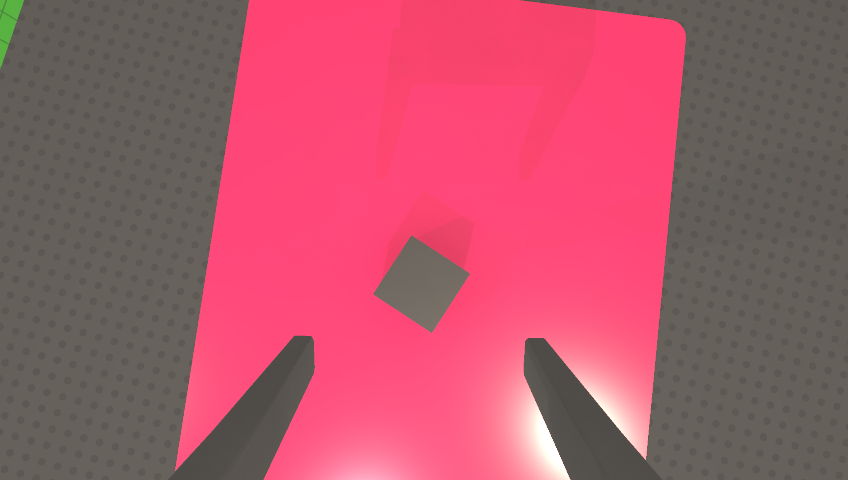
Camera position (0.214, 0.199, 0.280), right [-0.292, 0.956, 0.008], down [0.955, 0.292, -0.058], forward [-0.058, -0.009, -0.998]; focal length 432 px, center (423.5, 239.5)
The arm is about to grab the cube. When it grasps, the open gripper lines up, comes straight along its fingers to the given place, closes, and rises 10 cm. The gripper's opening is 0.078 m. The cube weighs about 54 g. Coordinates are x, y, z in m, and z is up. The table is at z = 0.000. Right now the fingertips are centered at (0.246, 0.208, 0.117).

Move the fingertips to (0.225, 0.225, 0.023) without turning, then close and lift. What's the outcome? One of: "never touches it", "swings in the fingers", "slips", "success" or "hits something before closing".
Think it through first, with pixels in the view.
Open fingertips: (391, 295) and (522, 296)
Their height above the table: 0.023 m
Way in: a finger hits the cube at (388, 304).
Answer: hits something before closing
